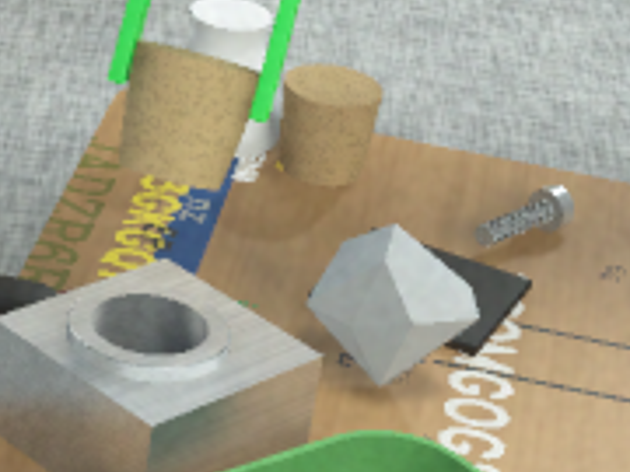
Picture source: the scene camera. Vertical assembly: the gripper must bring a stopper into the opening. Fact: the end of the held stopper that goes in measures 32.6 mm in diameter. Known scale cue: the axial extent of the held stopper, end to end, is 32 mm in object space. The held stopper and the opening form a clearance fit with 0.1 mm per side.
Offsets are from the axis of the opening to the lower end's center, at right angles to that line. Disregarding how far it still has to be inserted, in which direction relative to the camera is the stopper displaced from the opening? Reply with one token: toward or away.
toward

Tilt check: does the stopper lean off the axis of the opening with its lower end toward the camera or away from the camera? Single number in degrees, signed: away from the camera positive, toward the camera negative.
-20.1

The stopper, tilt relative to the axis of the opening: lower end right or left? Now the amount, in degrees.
left, 7.1°

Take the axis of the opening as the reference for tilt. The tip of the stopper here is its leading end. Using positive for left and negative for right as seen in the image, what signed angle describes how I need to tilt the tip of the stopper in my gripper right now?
-7.1°
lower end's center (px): [169, 175]
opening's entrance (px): [149, 324]
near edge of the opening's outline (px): [145, 354]
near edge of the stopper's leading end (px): [170, 182]
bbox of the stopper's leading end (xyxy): [118, 160, 219, 190]
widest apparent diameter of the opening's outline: 119 px
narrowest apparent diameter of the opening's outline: 59 px
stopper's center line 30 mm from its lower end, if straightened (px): [183, 72]
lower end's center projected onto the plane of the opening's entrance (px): [147, 332]
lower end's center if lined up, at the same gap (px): [171, 167]
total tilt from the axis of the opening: 21.3°
